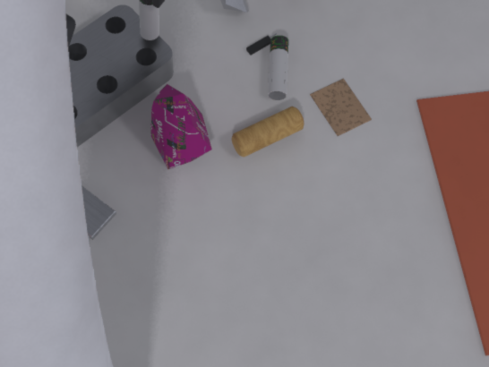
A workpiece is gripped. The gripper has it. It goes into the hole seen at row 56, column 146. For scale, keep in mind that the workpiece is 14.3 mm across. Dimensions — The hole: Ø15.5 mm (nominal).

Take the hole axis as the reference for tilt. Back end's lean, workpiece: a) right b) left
a
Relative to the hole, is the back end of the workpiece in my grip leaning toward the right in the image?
Yes
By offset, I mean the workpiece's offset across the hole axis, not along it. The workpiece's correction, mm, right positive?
-4.5 mm
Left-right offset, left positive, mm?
-4.5 mm
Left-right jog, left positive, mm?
4.5 mm
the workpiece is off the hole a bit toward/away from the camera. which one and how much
away, 17.0 mm
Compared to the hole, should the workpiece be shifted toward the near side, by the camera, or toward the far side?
Toward the near side, 17.0 mm.
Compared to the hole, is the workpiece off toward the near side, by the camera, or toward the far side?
Toward the far side, 17.0 mm.
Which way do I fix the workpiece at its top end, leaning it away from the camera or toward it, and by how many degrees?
Toward the camera, 6°
